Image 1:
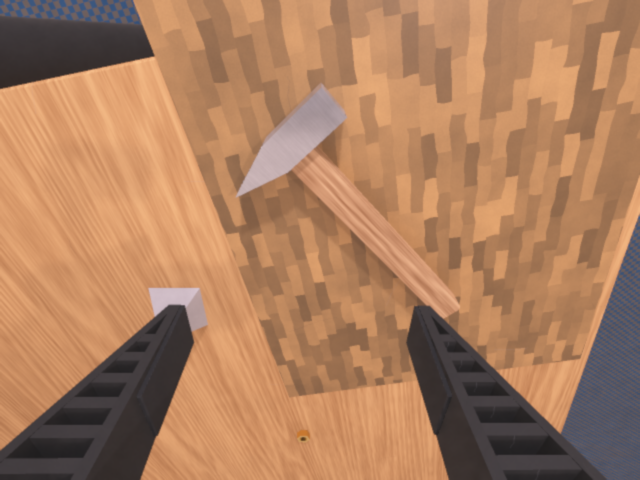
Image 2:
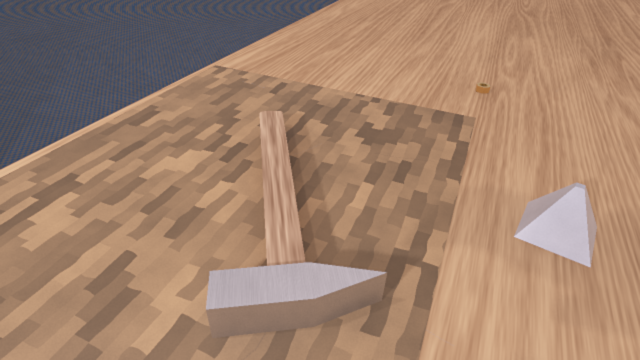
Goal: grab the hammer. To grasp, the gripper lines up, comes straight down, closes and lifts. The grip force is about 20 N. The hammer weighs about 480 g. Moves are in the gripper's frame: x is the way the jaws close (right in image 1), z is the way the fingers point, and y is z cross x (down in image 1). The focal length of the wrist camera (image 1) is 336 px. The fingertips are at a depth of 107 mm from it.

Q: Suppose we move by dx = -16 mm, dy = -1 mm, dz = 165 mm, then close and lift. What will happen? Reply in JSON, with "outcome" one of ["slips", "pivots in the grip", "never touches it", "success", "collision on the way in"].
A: {"outcome": "success"}

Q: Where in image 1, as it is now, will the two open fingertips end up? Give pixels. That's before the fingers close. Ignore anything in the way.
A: [238, 158] and [333, 159]

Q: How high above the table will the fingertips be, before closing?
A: 22 mm

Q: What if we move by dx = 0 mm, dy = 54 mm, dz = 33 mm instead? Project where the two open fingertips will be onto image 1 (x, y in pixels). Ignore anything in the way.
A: [231, 355] and [375, 355]

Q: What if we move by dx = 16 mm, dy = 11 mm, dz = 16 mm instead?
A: [252, 314] and [437, 314]

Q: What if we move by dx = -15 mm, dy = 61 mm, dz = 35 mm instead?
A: [204, 359] and [343, 359]

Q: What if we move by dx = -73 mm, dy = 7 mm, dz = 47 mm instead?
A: [59, 256] and [219, 257]

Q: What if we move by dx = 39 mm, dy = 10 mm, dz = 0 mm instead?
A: [313, 345] and [519, 345]

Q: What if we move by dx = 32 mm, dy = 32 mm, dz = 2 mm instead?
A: [294, 382] and [479, 382]

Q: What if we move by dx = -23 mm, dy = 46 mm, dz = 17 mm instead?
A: [167, 371] and [330, 371]

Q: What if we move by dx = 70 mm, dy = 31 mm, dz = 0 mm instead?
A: [396, 385] and [581, 385]
